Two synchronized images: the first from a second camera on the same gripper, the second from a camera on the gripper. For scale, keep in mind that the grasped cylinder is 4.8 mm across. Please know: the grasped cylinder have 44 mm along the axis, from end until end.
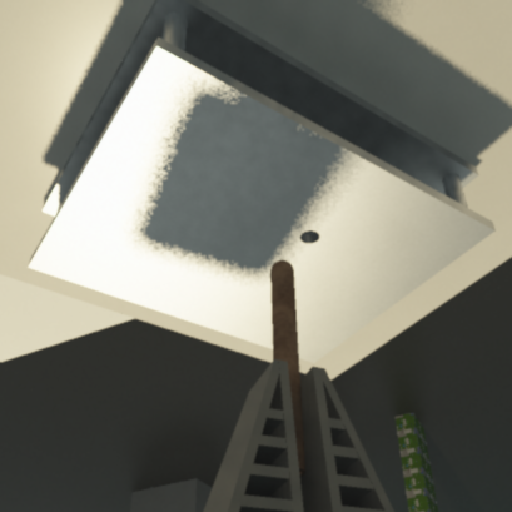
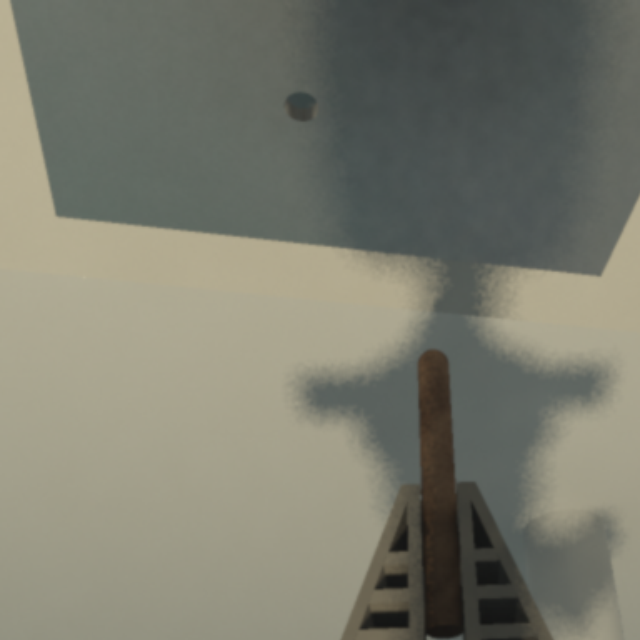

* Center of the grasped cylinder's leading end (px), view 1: (281, 262)
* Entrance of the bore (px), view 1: (309, 237)
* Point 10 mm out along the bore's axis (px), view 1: (312, 266)
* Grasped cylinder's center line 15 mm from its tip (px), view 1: (284, 324)
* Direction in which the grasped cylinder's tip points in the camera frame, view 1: [-0.03, -0.81, 0.58]
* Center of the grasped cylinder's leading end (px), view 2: (432, 352)
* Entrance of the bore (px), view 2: (301, 107)
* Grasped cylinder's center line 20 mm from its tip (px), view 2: (437, 464)
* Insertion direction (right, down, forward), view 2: [-0.03, -0.81, 0.58]
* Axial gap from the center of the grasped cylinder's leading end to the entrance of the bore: 31.4 mm
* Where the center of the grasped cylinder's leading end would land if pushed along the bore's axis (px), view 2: (426, 212)
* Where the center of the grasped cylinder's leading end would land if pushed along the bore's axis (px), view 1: (277, 157)
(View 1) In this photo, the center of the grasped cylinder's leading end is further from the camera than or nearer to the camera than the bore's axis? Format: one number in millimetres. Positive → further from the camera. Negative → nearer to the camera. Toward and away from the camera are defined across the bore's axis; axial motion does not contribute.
-28.2
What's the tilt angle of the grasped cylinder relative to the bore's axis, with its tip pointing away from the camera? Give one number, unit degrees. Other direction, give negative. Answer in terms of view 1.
0
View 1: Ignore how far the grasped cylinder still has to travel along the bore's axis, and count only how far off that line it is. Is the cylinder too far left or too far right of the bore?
left
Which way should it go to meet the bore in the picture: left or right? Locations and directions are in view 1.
Right
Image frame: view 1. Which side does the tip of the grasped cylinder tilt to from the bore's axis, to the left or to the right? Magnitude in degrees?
0°
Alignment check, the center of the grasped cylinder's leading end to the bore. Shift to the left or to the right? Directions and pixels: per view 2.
Left
